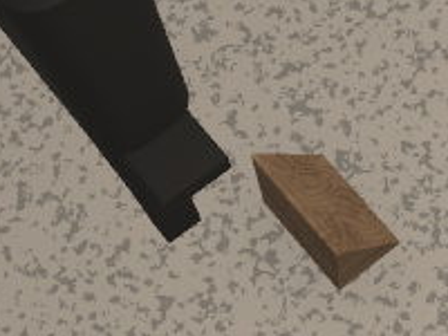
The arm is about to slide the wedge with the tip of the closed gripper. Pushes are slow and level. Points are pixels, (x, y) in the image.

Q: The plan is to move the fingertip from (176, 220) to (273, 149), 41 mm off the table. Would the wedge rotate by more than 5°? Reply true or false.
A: true
